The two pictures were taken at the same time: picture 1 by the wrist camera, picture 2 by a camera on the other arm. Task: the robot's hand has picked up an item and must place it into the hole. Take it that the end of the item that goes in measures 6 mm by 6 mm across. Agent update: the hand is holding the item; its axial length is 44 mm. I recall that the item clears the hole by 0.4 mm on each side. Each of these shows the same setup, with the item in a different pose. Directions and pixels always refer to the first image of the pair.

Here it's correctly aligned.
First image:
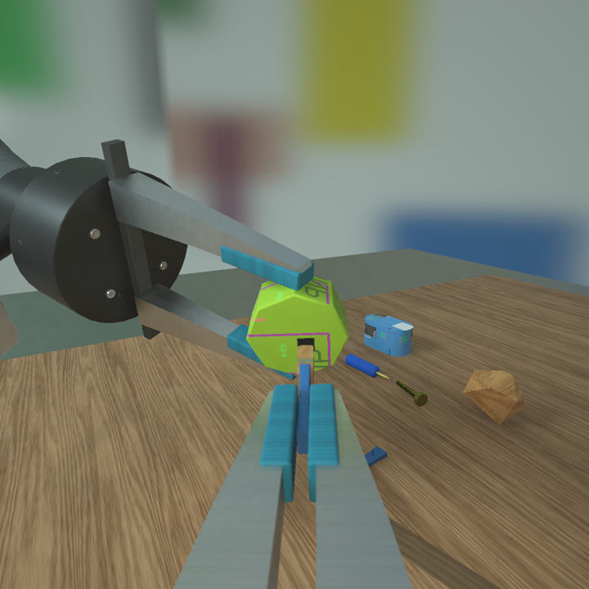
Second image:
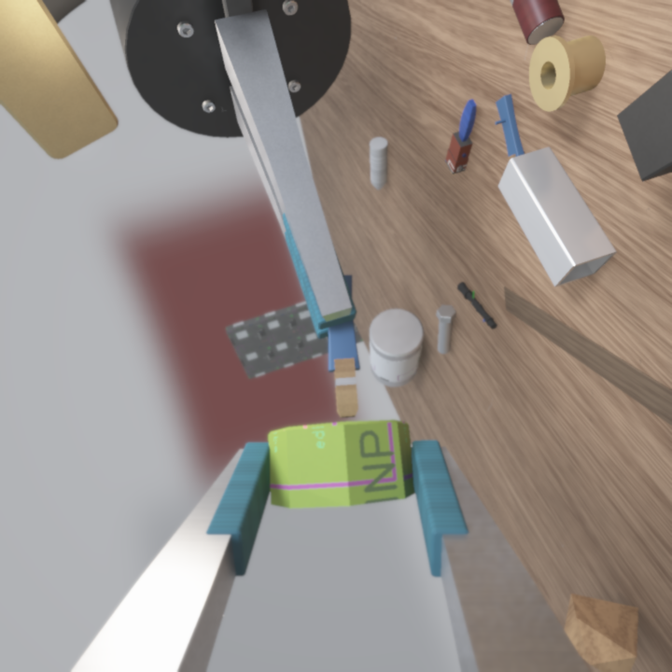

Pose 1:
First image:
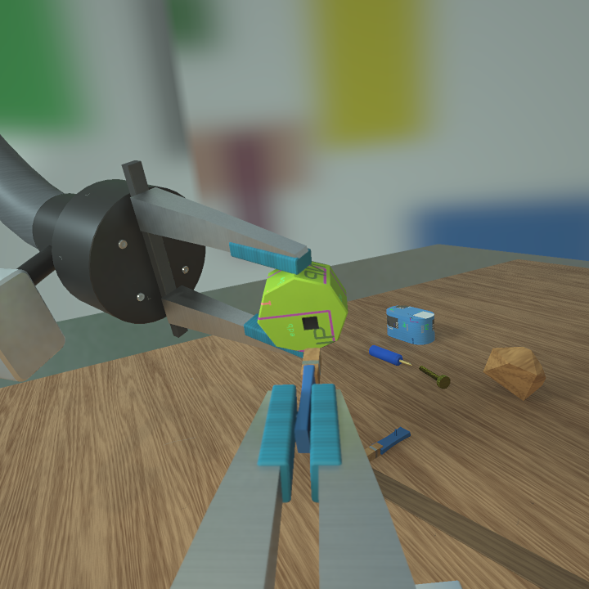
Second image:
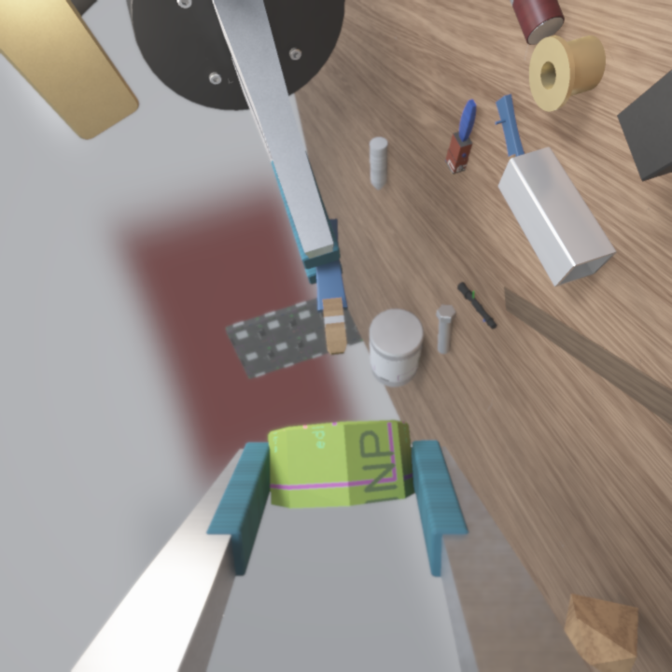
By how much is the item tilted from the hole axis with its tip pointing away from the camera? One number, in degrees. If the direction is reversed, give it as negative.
2
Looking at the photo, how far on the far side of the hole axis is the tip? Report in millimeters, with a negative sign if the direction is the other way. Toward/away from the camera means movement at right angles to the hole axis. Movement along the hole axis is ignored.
-2
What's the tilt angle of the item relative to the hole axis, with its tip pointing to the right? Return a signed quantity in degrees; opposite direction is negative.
3
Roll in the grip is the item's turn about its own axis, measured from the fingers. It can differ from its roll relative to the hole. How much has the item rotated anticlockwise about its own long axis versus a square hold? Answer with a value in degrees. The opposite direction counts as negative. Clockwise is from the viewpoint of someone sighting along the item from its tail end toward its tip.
5
